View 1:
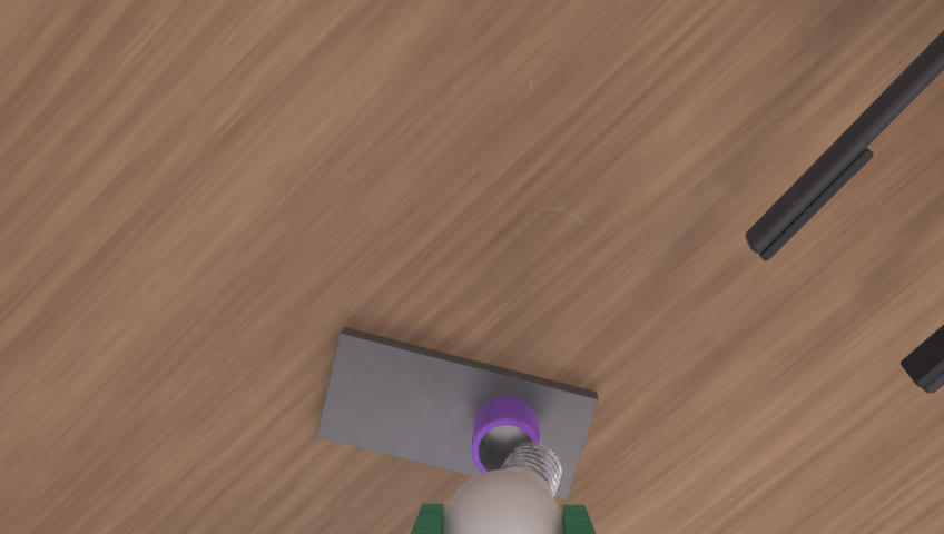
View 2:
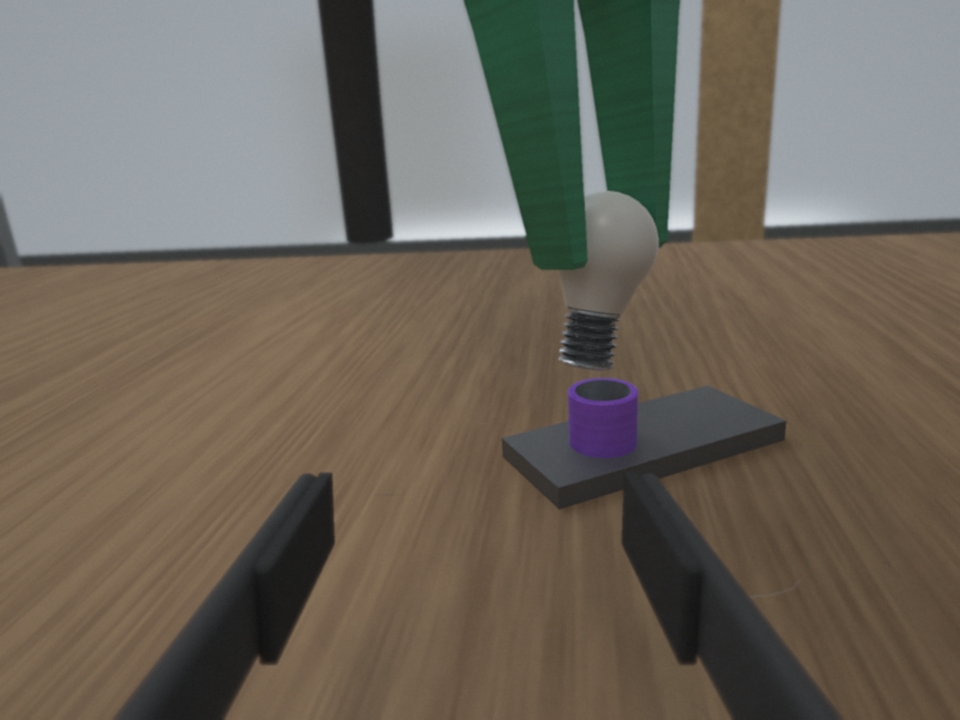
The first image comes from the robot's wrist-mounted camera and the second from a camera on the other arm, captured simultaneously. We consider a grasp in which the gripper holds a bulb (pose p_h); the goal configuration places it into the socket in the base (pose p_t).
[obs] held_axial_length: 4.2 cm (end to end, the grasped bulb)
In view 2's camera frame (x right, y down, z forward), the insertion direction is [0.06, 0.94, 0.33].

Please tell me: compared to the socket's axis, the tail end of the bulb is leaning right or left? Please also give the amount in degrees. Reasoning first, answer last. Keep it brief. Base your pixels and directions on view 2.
Leading end at (585,364)
30 mm back along its center line: (604,244)
If it were straight, that would be at (583,245)
The difference has a component of 21.0 px right
At about 4.25 px/mm, that's 21.0 / 4.25 = 4.9 mm
Its tail end leans asin(4.9 / 30) = 9° that way, so its leading end points left
Final answer: 9° right

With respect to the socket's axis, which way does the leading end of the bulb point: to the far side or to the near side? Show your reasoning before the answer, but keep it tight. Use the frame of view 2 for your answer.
If it were straight, the bulb would be seen about 70° from end-on
It's seen about 82° from end-on
Its tail end leans 82 - 70 = 12° to the far side, so its leading end points to the near side
Final answer: near side

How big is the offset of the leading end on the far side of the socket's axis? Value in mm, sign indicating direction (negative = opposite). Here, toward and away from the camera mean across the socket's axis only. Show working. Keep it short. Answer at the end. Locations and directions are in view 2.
View 2: leading end at (585,364), socket at (602,390)
View 1: leading end at (534,467), socket at (506,451)
Let g be the gap along the axis, d the offset away from view 2's camera, and s the offset to the right in view 2
s ≈ -4.4 mm
In view 2 it looks 6.2 mm out along the axis: 0.93 g + 0.38 d = 6.2
In view 1 it looks 6.9 mm across the axis (right is positive): -0.75 d - 0.66 s = 6.9
Solving: g = 8.8 mm, d = -5.3 mm
Final answer: -5.3
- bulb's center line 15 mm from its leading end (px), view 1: (520,497)
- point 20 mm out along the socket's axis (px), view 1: (506,490)
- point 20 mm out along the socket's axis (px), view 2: (602,316)
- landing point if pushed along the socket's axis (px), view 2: (585,398)
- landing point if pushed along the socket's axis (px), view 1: (533,451)
